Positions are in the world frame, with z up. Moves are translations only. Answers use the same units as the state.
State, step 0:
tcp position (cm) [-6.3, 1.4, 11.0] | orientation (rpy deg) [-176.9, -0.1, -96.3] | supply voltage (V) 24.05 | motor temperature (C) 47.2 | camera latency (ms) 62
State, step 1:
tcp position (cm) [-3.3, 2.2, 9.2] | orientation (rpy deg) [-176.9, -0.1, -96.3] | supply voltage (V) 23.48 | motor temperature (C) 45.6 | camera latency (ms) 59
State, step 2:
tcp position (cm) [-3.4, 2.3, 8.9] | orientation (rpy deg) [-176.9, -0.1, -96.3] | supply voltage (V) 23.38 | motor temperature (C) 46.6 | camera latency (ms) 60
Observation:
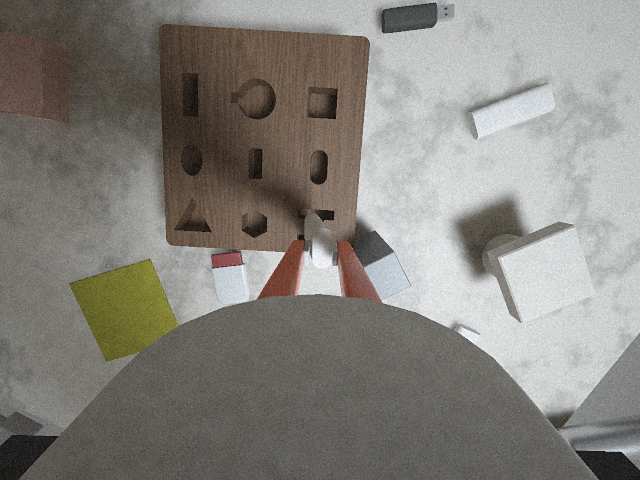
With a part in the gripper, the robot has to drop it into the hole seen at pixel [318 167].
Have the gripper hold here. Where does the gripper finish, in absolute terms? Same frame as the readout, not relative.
[-3.4, 2.3, 8.9]
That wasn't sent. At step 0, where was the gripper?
[-6.3, 1.4, 11.0]
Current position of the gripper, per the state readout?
[-3.4, 2.3, 8.9]
